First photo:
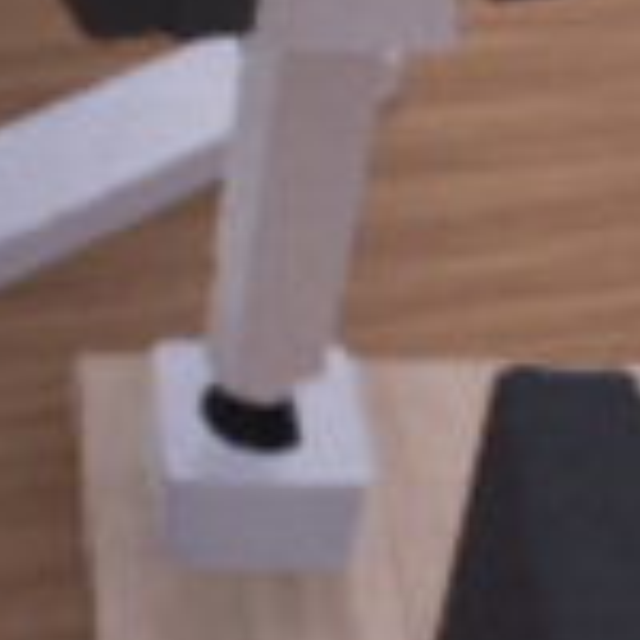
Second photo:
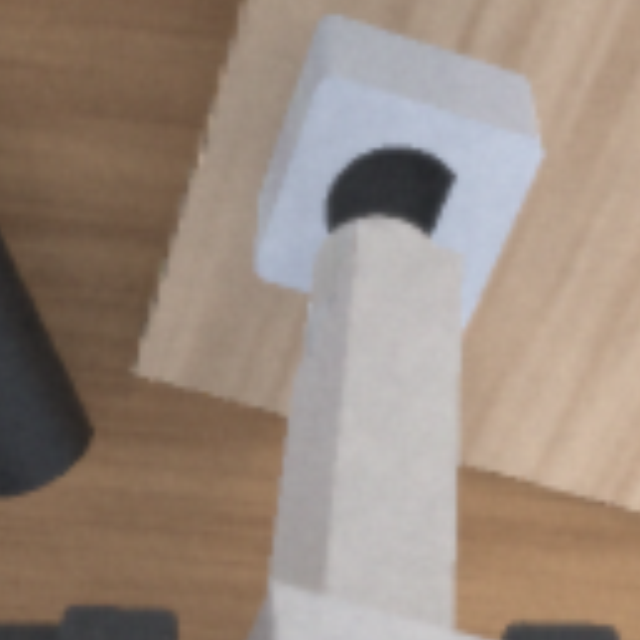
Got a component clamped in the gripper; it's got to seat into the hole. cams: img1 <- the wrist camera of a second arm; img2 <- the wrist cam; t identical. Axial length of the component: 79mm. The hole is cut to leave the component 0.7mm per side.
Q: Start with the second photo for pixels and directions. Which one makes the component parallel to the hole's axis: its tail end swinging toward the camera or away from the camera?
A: Toward
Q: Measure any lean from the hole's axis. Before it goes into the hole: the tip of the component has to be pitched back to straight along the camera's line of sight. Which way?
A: Away from the lens
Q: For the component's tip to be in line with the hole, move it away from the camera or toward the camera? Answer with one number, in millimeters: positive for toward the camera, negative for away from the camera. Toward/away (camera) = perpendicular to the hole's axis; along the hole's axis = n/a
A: 1
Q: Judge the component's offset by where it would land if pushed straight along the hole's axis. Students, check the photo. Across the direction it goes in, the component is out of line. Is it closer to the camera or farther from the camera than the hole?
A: Farther
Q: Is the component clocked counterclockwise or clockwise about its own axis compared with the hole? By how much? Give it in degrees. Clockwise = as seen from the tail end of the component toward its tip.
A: Counterclockwise, 0.2°
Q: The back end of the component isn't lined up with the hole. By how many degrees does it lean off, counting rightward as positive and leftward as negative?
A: -4.3°
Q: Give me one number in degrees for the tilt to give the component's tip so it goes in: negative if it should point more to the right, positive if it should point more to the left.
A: +4.3°
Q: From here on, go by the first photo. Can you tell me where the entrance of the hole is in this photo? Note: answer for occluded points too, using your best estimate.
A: (260, 411)
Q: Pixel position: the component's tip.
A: (260, 361)
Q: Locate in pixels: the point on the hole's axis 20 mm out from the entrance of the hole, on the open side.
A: (286, 263)
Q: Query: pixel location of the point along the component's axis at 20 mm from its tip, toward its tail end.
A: (282, 222)
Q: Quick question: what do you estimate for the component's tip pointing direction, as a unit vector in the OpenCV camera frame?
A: [-0.05, 0.65, 0.76]
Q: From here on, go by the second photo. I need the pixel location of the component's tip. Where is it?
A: (379, 269)
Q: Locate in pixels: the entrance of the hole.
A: (395, 211)
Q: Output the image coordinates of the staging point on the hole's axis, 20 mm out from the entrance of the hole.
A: (402, 332)
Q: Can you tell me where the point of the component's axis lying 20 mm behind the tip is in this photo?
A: (367, 420)
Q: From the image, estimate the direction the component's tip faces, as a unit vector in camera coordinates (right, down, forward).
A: [0.07, -0.74, 0.67]
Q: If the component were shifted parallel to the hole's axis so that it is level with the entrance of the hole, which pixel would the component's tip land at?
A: (377, 222)
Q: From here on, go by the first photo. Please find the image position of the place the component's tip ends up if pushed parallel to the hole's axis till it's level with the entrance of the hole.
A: (249, 420)
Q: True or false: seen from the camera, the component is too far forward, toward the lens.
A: True
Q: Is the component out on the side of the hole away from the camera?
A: No
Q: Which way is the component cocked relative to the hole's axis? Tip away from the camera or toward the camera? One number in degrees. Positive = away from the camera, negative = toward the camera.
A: 6.8
